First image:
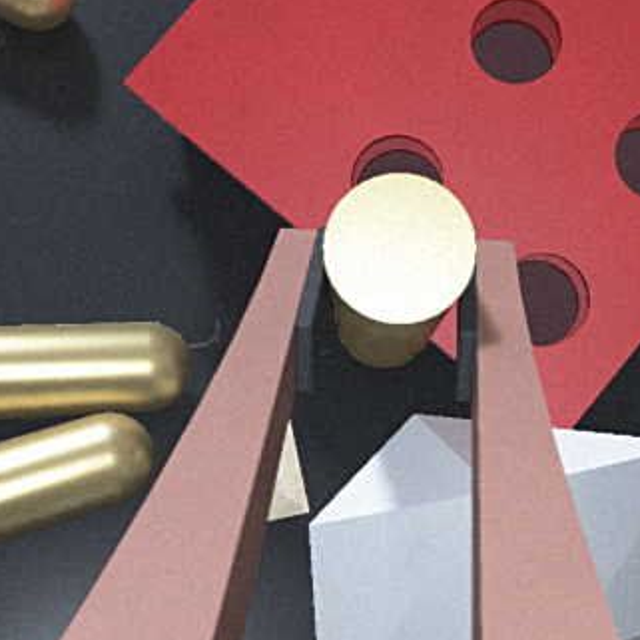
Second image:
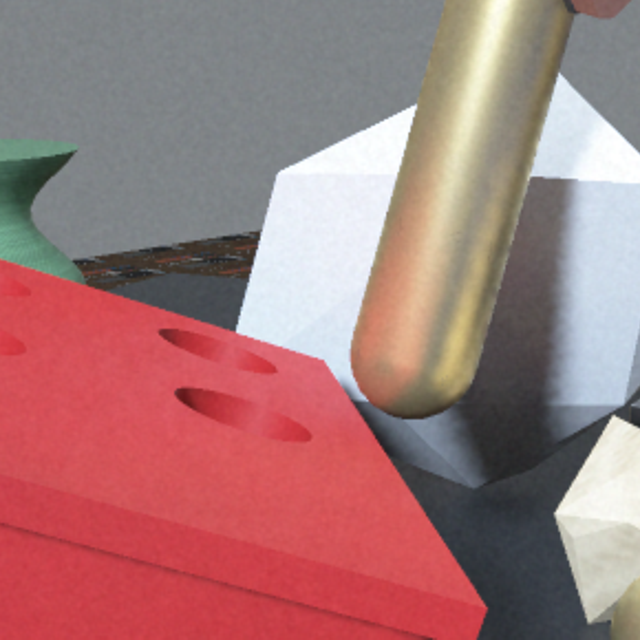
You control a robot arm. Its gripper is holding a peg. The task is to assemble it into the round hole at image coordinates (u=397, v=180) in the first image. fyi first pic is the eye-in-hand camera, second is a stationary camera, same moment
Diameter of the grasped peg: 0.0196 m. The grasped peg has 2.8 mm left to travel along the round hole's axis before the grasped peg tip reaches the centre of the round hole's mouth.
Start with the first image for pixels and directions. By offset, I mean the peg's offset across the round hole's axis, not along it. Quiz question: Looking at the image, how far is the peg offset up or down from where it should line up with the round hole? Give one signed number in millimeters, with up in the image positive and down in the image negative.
-31 mm
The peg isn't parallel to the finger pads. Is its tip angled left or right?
Left
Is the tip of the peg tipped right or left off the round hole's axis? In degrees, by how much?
3° left
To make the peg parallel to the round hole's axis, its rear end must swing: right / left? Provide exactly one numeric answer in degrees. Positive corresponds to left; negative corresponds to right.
+3
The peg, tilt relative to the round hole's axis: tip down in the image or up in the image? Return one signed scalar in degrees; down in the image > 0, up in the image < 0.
+4
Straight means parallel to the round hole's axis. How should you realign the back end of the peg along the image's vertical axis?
Tilt it down
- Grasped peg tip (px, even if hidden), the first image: [384, 323]
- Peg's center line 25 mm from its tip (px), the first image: [386, 311]
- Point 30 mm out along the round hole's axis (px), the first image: [393, 158]
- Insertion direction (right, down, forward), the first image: [-0.01, 0.12, 0.99]
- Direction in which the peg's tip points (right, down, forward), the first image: [-0.06, 0.19, 0.98]
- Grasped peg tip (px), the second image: [397, 415]
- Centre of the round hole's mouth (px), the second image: [243, 414]
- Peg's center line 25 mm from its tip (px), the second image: [441, 256]
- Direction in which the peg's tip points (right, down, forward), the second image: [-0.27, 0.96, -0.02]
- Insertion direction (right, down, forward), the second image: [-0.35, 0.94, -0.05]
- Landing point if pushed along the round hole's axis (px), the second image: [391, 432]
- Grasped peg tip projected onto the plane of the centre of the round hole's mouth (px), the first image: [384, 324]
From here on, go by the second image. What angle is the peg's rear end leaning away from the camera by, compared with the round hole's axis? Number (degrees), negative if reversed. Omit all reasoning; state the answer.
-1
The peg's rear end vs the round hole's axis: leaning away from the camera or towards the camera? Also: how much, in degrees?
1° towards
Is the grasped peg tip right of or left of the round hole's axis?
Right
